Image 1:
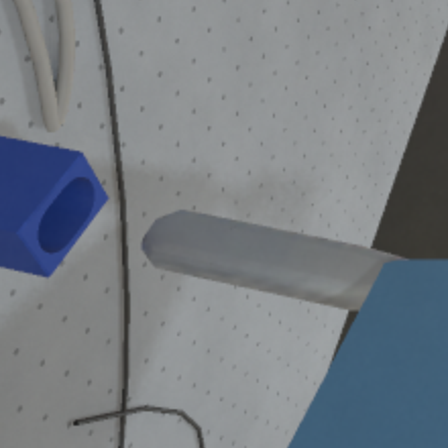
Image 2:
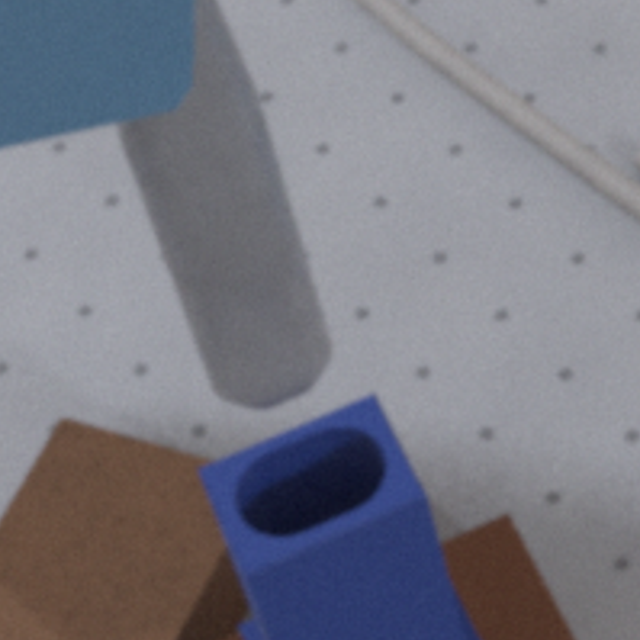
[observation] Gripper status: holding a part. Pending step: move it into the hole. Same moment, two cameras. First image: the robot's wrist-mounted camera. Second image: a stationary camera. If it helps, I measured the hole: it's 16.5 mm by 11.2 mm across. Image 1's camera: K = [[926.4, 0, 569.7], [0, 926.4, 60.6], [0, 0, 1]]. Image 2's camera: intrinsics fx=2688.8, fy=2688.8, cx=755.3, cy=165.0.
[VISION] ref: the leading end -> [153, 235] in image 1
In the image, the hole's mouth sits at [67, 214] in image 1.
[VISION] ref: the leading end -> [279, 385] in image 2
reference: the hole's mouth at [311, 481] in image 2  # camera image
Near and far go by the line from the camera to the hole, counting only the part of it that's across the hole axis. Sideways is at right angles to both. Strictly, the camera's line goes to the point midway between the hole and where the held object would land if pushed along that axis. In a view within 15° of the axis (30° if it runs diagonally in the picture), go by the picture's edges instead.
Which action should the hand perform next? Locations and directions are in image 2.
It's lined up and straight, so guide it straight in.
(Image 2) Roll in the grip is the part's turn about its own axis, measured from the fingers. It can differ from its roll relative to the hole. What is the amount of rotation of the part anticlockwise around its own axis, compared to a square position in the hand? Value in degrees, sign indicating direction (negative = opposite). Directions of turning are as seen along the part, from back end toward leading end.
+13
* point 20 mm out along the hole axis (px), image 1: [155, 233]
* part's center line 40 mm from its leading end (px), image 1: [339, 274]
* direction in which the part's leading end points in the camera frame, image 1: [-0.97, -0.15, 0.19]
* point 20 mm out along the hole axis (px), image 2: [276, 375]
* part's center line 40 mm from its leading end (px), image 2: [195, 133]
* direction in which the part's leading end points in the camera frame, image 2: [0.05, 0.63, 0.78]
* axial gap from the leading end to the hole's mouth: 19.2 mm
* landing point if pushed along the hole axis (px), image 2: [312, 486]
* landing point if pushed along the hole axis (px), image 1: [68, 217]
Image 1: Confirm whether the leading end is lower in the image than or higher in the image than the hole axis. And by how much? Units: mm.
lower, 0.5 mm
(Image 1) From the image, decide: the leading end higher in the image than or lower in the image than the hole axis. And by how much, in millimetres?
lower, 0.5 mm
